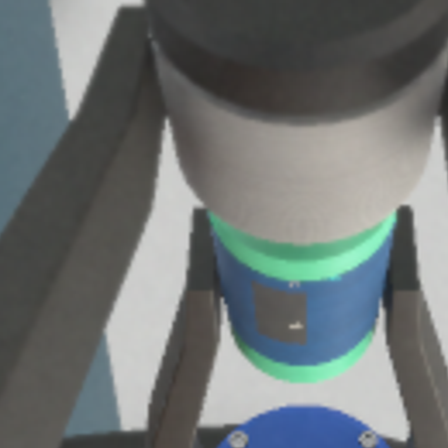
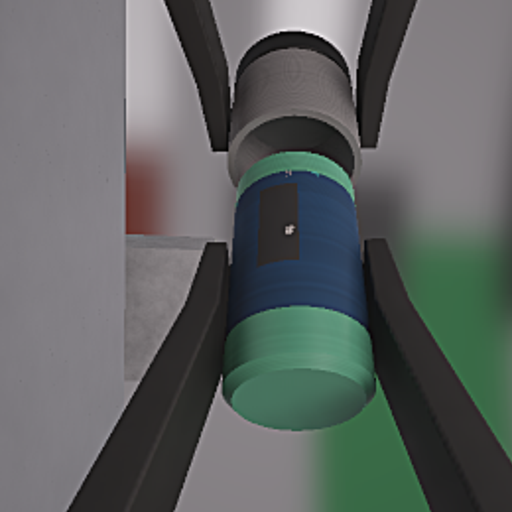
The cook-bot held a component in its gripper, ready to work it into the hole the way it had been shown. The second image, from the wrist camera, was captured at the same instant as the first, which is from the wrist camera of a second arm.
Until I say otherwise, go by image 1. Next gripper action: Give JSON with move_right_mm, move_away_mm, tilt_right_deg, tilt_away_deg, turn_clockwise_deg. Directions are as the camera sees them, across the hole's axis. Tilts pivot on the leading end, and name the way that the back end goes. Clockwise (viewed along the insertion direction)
{"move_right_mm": 0.1, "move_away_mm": 0.0, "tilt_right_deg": 0, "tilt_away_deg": 0, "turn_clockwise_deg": 0}
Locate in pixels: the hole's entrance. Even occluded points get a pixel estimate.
(302, 127)
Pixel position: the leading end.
(302, 165)
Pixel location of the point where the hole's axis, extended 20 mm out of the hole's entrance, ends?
(302, 196)
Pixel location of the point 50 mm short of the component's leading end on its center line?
(302, 297)
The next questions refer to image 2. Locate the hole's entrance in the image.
(294, 166)
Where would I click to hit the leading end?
(294, 193)
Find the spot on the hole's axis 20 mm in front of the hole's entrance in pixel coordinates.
(295, 220)
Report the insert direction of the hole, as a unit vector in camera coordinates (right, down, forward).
[-0.01, -0.77, 0.64]
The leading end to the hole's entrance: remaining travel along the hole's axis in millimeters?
10.2 mm
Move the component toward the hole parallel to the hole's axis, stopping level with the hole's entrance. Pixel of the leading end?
(294, 166)
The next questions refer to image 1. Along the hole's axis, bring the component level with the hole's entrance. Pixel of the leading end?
(302, 127)
